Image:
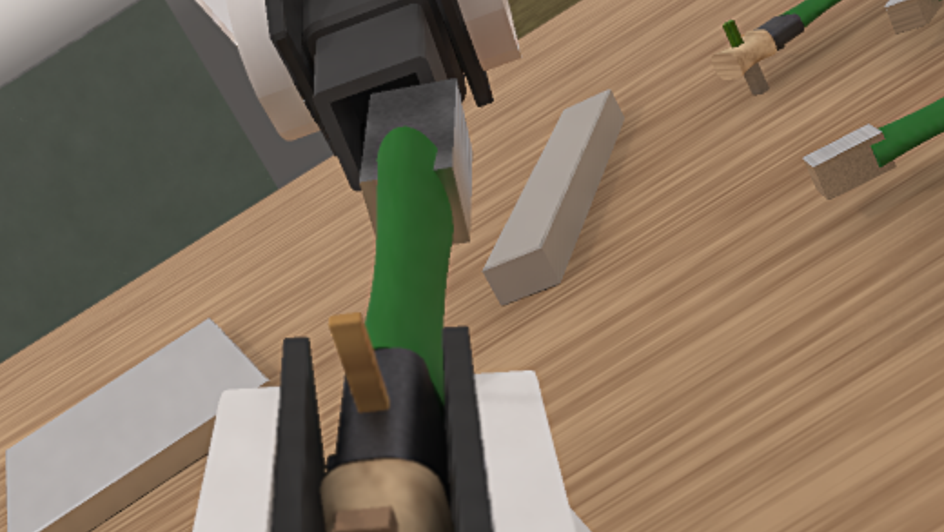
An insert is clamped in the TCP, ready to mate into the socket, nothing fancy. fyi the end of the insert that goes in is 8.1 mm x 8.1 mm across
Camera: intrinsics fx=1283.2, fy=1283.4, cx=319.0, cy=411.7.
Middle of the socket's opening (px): (387, 126)
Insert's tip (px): (422, 121)
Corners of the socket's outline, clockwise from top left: (329, 102), (416, 72), (444, 149), (361, 178)
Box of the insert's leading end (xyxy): [373, 78, 470, 161]
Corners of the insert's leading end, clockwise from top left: (373, 93), (454, 78), (470, 147), (392, 161)
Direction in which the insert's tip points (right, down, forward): [0.10, -0.71, 0.69]
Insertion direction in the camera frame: [0.02, -0.64, 0.77]
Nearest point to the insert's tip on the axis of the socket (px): (388, 130)
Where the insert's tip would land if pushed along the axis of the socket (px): (422, 117)
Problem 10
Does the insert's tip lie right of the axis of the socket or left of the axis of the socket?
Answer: Right
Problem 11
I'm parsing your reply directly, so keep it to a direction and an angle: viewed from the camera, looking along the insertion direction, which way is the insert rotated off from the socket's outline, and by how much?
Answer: clockwise 7°
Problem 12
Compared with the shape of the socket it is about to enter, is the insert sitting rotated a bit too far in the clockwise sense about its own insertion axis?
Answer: Yes
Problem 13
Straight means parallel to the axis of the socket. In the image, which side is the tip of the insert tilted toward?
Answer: Right
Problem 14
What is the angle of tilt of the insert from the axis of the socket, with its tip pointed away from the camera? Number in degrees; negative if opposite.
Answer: -5
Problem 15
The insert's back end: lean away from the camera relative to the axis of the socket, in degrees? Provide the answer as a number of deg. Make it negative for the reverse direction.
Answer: 5
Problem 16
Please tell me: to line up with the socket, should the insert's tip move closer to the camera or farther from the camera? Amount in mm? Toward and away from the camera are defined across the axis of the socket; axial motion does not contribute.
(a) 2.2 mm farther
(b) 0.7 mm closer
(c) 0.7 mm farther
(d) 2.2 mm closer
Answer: c
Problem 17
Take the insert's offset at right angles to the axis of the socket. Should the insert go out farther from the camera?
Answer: Yes
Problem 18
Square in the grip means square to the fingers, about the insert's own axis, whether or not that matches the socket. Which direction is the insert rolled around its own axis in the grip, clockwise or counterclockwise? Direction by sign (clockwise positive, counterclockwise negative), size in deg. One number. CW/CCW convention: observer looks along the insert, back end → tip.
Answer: -10
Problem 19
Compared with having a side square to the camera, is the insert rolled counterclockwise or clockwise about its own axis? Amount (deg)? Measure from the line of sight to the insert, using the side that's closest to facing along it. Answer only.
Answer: 16° counterclockwise
